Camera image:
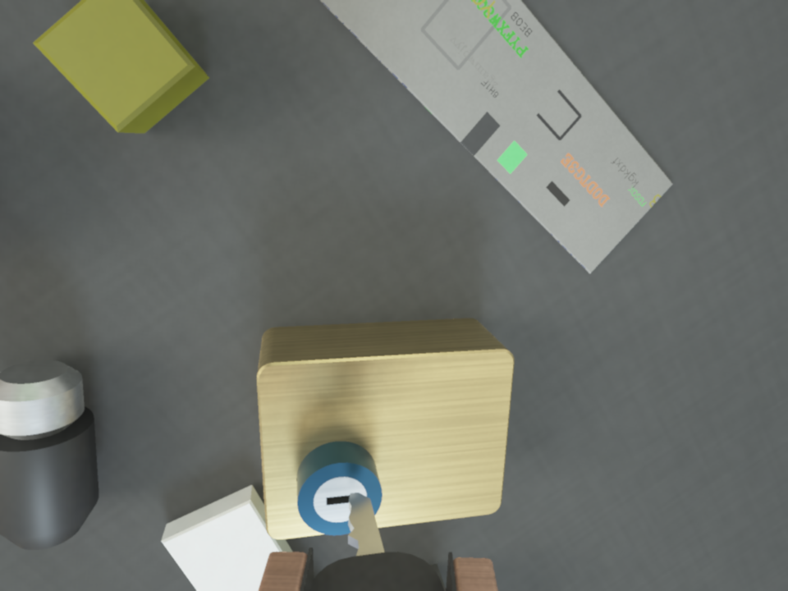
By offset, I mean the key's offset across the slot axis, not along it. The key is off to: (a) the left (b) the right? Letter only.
b
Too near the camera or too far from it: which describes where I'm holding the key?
Too near the camera.
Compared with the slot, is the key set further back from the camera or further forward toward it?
Further forward
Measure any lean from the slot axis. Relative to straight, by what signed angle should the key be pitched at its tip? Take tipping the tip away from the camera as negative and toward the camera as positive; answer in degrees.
+5.3°
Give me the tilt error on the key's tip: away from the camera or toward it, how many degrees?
Away from the camera, 5.3°
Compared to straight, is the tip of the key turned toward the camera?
No
